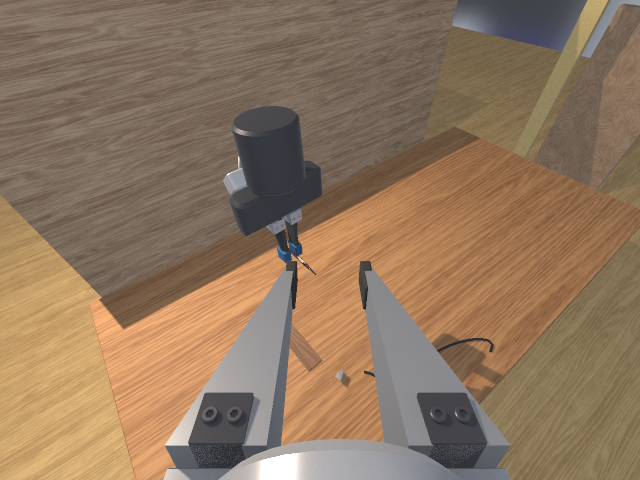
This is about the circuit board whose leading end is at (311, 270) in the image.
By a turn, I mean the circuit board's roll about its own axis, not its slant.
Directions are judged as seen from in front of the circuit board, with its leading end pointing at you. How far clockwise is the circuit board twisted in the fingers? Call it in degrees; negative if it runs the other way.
-21.9
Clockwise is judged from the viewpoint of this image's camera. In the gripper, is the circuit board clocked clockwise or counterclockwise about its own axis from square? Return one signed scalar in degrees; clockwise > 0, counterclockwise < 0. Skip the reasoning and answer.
-21.9
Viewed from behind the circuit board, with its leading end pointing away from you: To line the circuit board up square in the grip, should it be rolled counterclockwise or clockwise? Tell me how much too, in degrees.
21.9° counterclockwise
